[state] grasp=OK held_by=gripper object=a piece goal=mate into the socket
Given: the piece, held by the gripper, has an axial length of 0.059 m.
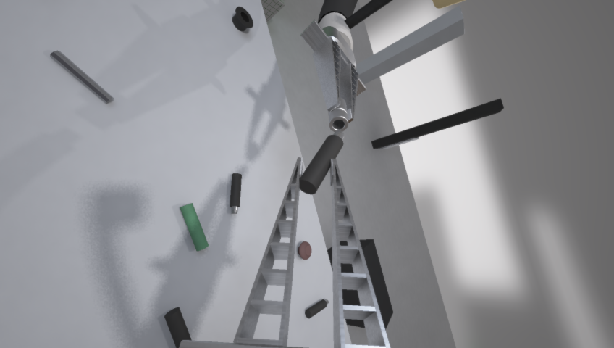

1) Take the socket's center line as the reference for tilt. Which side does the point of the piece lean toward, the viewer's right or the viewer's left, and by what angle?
The viewer's right, 23.8°
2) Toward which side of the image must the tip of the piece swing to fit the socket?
Left
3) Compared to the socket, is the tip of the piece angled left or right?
Right.
